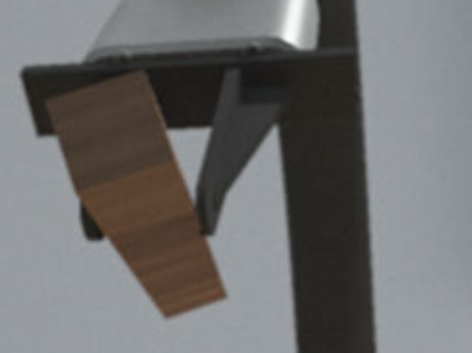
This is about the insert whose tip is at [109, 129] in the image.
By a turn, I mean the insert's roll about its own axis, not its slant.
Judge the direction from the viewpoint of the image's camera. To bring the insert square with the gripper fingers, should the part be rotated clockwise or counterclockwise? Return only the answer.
clockwise
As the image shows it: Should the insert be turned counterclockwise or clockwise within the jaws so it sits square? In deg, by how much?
clockwise, 19°
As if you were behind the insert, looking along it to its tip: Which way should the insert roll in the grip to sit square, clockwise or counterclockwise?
counterclockwise
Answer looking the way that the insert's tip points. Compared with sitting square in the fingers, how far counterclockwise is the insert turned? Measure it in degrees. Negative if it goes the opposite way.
-19
